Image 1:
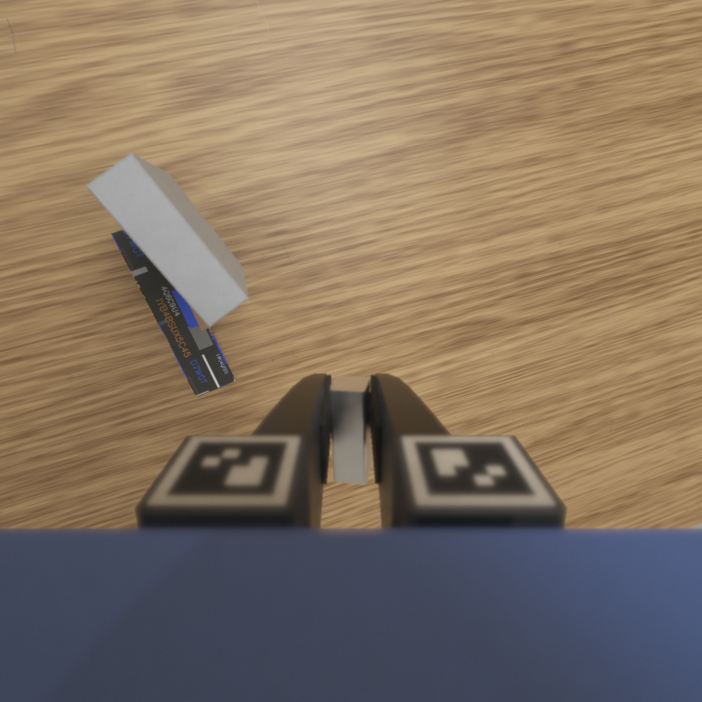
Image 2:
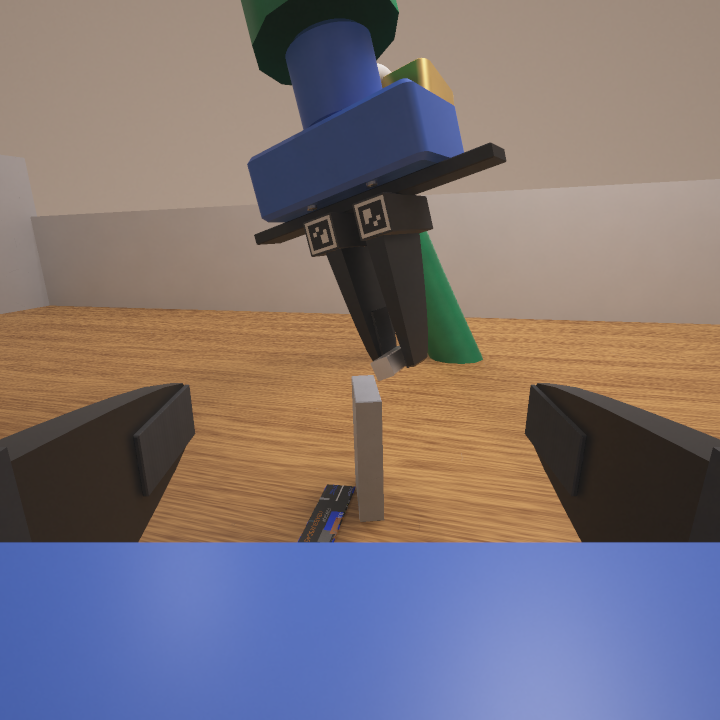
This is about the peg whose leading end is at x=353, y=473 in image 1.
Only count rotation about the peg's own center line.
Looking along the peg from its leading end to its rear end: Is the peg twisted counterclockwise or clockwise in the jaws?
Counterclockwise
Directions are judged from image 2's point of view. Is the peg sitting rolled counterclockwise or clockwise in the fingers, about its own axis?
Counterclockwise
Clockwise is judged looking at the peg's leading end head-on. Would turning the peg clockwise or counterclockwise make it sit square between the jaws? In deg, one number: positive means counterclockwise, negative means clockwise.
-12
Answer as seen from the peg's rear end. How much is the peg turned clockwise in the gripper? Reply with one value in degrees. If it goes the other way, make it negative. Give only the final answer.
+12
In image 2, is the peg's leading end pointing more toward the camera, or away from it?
Toward
